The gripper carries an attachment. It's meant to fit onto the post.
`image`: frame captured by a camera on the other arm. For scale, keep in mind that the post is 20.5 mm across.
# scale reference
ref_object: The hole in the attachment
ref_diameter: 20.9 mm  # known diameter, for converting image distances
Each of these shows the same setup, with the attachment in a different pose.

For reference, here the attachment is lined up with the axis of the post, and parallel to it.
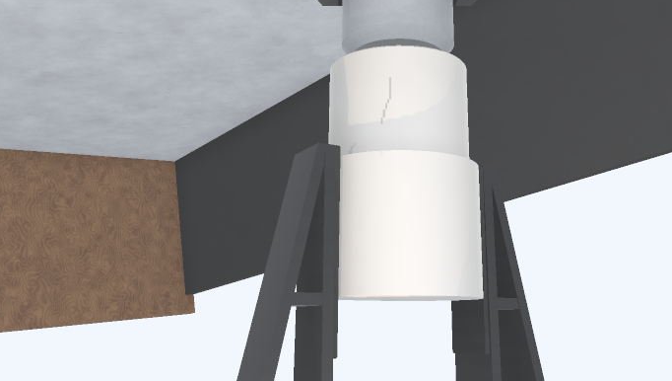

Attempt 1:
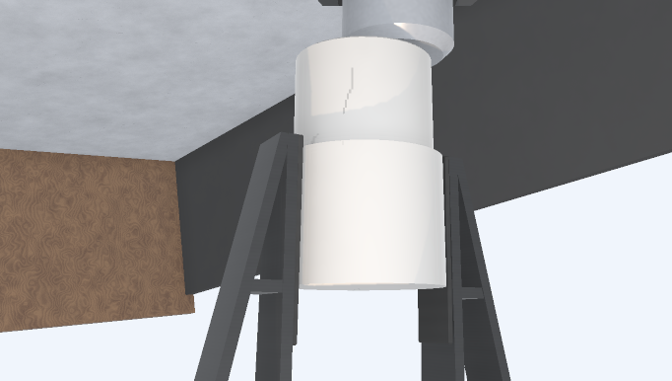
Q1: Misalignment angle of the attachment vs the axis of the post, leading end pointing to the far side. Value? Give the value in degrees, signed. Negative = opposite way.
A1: 0
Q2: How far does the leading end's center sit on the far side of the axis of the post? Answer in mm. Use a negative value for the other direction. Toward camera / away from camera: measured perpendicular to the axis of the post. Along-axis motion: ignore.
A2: 0.2
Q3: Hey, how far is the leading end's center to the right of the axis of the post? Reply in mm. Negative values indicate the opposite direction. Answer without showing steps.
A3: -6.2
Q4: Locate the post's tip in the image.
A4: x=397, y=56
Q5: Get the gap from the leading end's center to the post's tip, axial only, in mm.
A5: 0.9 mm

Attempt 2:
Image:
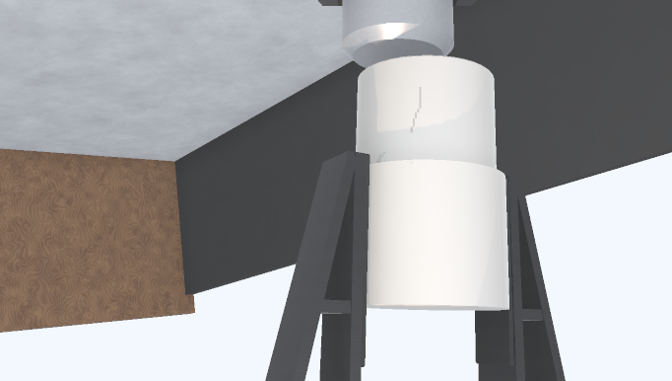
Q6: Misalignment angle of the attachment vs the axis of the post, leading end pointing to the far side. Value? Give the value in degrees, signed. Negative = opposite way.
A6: 1
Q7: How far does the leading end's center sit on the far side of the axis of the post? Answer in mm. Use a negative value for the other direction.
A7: 1.2
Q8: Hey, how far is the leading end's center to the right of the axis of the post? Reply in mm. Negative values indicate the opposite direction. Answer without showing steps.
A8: 4.9
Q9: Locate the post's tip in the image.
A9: x=397, y=56
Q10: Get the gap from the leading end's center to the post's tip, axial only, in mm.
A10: 4.2 mm

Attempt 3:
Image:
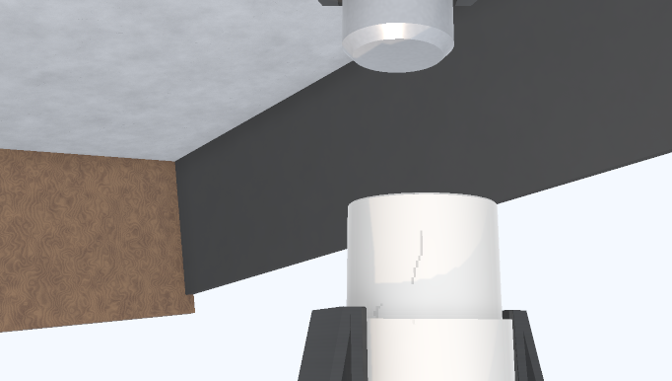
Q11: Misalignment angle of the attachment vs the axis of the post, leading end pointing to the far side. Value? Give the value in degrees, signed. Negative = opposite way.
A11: 0
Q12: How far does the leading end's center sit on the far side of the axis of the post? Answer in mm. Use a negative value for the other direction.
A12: -4.1
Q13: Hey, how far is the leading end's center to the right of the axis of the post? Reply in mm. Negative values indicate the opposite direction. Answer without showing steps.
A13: 3.9
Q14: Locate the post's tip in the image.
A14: x=397, y=56
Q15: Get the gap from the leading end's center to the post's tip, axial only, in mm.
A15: 28.0 mm

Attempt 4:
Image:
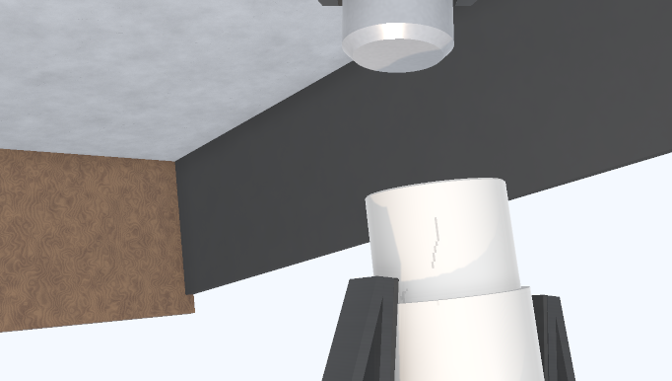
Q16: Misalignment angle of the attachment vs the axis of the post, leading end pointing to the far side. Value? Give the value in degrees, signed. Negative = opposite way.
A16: -4
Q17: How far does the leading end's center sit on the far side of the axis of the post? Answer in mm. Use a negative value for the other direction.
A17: 2.1
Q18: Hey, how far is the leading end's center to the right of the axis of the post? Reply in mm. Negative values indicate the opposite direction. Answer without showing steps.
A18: 6.2
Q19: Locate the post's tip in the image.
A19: x=397, y=56
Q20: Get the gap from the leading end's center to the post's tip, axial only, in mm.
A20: 24.2 mm

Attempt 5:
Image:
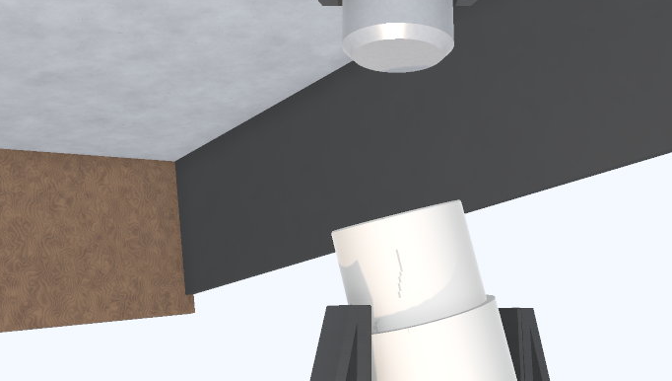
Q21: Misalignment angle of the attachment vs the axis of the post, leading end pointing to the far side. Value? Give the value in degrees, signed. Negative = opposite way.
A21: -7
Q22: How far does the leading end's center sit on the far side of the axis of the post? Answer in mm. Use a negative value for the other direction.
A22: 8.7
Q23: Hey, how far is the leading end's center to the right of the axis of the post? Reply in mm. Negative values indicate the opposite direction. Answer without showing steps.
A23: -0.6
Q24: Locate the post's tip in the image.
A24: x=397, y=56
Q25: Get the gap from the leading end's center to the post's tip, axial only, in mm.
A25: 27.8 mm

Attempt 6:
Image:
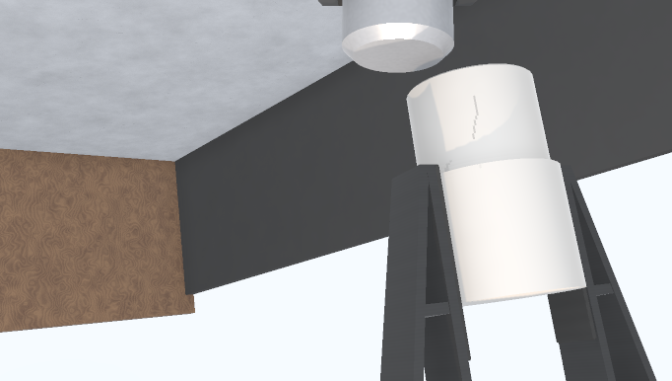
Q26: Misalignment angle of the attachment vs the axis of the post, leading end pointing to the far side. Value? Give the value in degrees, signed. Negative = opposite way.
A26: 1
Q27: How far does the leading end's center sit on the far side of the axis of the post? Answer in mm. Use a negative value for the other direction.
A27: 10.9
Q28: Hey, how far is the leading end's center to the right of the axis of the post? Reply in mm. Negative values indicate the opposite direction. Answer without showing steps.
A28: 13.2
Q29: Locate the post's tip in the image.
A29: x=397, y=56
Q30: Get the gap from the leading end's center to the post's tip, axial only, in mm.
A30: 2.7 mm

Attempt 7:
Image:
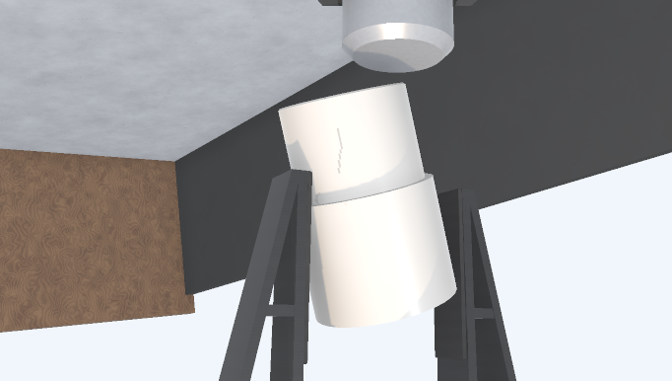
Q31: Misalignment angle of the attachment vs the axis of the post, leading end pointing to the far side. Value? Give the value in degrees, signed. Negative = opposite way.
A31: -17
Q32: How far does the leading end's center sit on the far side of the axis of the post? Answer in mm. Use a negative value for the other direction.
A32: 6.9
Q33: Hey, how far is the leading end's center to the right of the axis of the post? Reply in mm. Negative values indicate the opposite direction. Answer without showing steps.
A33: -10.4
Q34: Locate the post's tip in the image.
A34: x=397, y=56
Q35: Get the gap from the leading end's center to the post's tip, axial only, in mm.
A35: 5.3 mm
